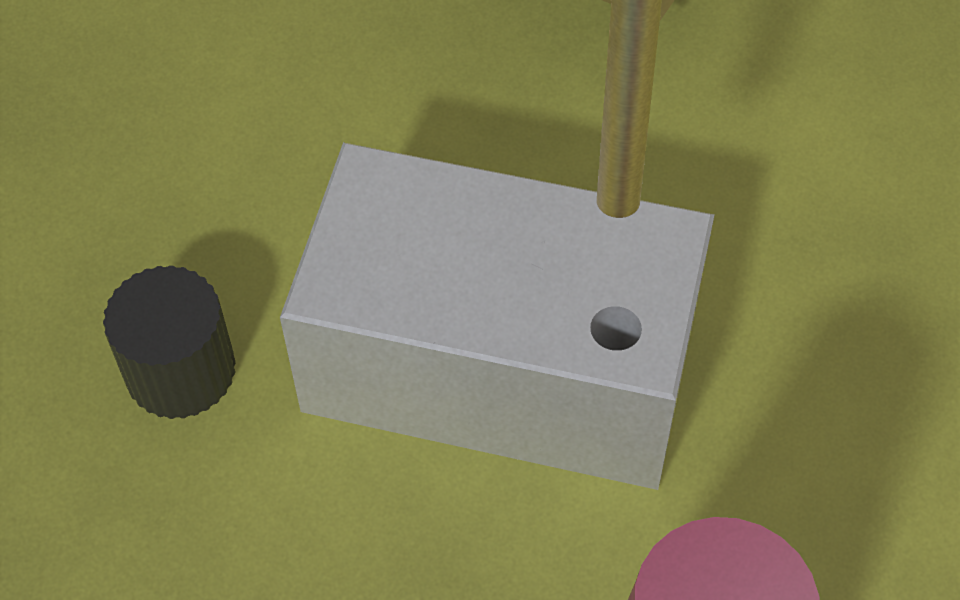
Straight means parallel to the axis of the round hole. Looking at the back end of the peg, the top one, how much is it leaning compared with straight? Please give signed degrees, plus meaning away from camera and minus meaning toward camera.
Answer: +5°
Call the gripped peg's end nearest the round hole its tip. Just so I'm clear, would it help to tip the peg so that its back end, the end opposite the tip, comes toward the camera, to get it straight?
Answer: Yes
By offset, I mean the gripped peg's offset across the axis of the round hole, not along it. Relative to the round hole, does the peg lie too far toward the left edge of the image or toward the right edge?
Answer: It lies too far toward the left edge.
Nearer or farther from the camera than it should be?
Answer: farther
